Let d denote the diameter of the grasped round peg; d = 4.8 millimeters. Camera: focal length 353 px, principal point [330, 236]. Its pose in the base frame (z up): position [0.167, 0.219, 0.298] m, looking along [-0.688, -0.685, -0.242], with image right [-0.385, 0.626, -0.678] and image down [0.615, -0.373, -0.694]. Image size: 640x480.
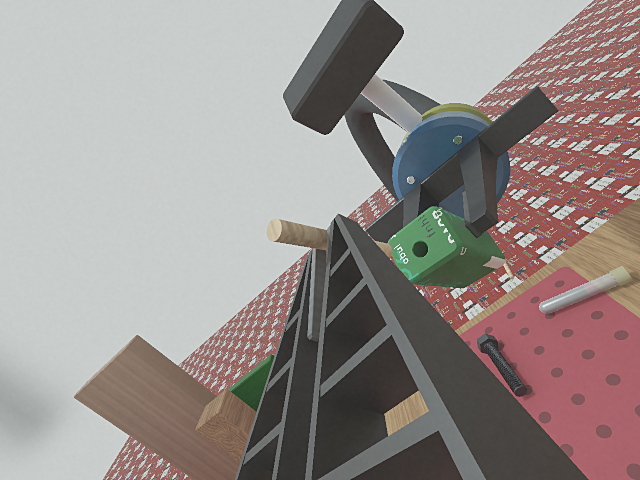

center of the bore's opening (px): [420, 249]
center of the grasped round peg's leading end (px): [385, 251]
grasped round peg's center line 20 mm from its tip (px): [340, 242]
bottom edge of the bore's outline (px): [418, 257]
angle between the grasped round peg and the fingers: 62°
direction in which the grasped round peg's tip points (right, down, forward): [0.67, 0.14, 0.73]
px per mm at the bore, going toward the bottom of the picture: 3.3
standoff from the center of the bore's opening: 1.09 cm
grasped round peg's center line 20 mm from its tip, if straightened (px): [340, 242]

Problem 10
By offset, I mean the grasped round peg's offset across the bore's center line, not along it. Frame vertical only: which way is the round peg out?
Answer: Toward the bottom

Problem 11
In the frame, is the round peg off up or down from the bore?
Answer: down

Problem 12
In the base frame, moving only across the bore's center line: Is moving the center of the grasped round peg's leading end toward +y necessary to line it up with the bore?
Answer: yes

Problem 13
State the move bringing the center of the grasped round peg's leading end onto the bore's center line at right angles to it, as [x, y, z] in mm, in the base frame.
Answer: [-0.5, 5.5, -0.5]

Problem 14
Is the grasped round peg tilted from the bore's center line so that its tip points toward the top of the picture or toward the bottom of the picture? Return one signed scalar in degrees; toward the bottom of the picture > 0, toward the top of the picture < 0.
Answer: 0

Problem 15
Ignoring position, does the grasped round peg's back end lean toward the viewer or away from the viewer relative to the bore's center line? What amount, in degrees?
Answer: 0°

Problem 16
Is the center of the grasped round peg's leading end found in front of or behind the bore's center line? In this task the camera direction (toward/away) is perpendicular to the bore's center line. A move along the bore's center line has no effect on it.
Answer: behind

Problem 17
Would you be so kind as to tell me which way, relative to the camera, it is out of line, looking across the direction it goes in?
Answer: Away from the camera

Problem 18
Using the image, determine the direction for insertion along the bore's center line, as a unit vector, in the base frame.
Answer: [-0.67, -0.13, -0.73]
